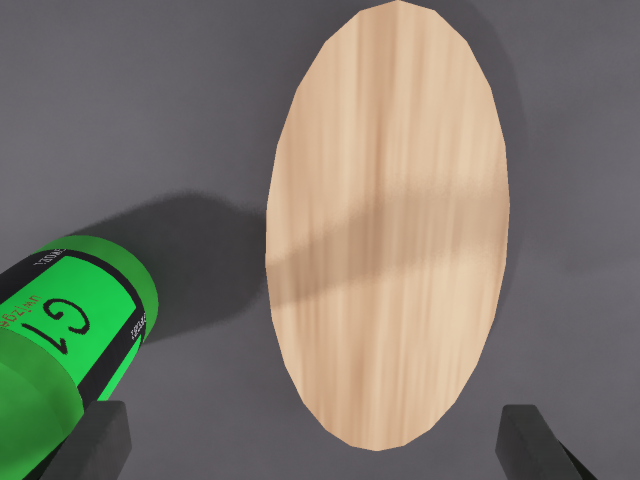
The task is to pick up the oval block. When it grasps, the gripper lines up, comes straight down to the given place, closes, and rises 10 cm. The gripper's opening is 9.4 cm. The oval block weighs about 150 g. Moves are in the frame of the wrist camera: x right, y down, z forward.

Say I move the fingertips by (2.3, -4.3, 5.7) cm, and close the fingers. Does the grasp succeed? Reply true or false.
true

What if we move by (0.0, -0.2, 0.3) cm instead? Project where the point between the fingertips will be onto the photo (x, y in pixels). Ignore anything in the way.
(314, 416)

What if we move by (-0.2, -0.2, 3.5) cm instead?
(310, 379)

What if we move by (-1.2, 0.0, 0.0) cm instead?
(265, 427)
